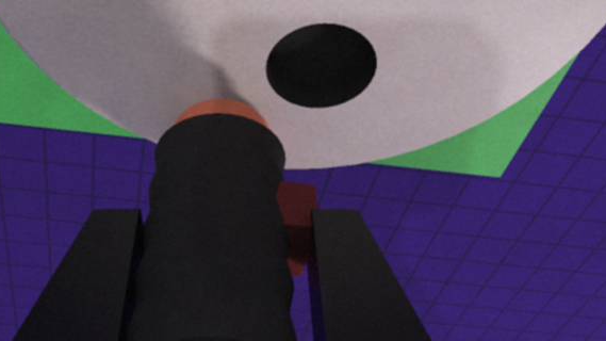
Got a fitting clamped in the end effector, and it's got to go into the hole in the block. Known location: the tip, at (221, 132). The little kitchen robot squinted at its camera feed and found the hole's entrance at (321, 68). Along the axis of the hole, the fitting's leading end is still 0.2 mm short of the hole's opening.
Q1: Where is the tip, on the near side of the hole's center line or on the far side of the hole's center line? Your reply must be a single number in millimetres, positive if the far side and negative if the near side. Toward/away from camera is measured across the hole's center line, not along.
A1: +13.1
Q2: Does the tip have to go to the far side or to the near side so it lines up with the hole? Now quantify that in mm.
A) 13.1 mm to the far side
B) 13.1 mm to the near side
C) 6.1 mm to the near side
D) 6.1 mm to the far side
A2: B
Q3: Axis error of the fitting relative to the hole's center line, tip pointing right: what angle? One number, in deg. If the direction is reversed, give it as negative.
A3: 0
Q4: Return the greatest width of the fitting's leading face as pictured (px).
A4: 93 px
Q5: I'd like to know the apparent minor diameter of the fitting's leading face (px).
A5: 65 px
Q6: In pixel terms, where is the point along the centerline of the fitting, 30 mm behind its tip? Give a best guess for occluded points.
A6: (213, 304)
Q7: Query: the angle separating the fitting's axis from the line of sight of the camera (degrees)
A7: 46°
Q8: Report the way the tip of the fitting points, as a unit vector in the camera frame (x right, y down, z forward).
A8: [0.01, -0.60, 0.80]
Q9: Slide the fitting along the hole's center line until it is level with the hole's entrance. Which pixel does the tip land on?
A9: (221, 132)
